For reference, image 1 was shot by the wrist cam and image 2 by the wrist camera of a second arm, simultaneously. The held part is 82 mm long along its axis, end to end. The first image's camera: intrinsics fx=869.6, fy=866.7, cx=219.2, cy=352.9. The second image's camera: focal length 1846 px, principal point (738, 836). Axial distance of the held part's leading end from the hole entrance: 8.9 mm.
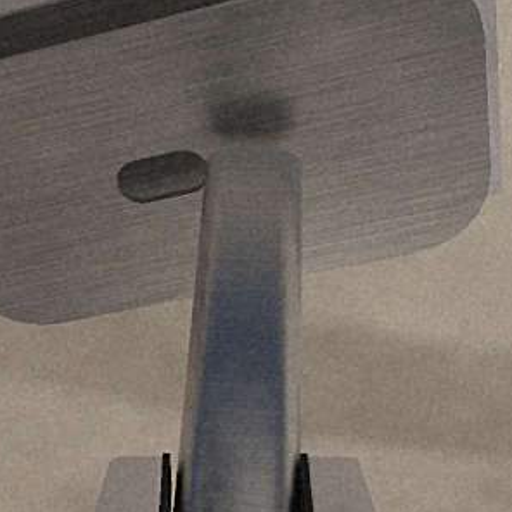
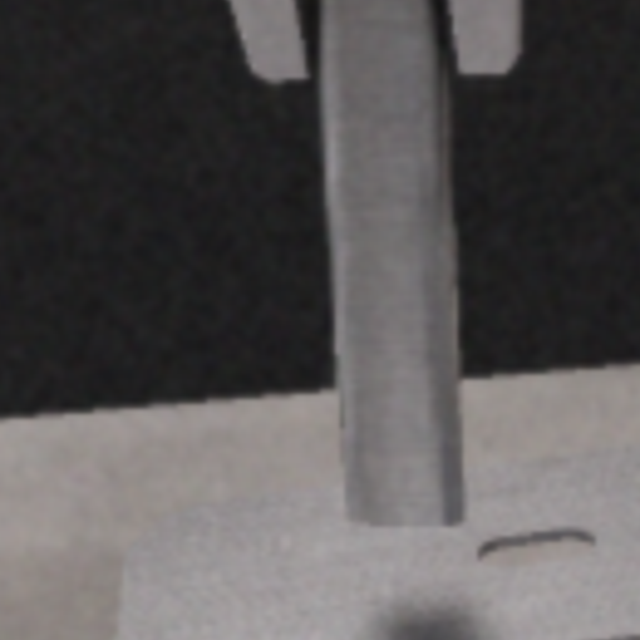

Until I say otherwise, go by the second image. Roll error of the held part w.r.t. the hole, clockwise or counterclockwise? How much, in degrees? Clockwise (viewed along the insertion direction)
clockwise, 14 degrees
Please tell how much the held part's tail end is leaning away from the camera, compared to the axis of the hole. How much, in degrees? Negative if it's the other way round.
11
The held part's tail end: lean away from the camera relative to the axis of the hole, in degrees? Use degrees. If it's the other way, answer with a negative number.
11
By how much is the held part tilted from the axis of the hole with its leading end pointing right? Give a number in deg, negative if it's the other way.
-6
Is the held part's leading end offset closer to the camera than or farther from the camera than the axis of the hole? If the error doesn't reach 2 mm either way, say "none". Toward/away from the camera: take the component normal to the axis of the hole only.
closer
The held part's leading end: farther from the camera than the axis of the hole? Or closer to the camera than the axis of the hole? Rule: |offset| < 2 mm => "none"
closer
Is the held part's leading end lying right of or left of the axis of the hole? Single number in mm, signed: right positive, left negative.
-17.4
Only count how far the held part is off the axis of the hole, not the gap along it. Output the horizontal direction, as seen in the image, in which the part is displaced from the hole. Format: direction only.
left
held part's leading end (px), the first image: (253, 167)
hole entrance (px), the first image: (162, 177)
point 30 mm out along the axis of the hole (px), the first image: (153, 276)
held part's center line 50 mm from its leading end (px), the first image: (241, 420)
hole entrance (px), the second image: (536, 547)
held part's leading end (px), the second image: (406, 518)
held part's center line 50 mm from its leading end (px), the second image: (386, 131)
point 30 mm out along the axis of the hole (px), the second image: (512, 349)
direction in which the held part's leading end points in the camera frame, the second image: [-0.03, 0.90, 0.43]
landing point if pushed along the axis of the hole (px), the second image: (415, 574)
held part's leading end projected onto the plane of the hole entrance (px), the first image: (252, 142)
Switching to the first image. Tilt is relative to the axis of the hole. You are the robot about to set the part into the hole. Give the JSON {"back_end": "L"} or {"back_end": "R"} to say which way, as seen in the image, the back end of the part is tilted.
{"back_end": "L"}
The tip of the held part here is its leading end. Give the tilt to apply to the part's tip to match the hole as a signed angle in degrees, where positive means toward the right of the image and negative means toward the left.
-3°
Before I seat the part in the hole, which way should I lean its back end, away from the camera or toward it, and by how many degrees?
Toward the camera, by 13 degrees.
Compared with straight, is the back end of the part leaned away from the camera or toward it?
Away from the camera
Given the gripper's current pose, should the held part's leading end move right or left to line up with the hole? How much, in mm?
left, 16.0 mm
